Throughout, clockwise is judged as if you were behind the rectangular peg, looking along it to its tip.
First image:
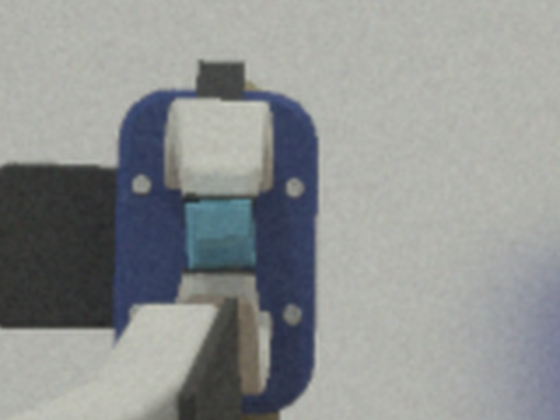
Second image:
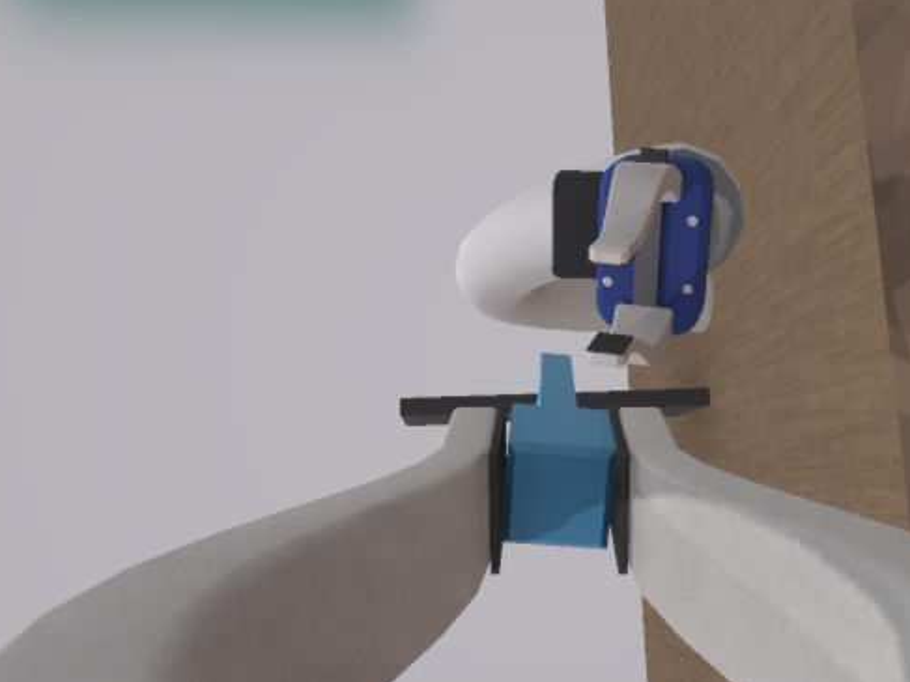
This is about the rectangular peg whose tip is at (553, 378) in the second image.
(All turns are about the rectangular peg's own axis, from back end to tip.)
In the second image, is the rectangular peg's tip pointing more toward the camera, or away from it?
away
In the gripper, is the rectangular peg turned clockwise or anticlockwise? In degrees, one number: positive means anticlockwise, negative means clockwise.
-4
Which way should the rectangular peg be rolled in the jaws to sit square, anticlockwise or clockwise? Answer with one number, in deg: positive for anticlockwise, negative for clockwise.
4
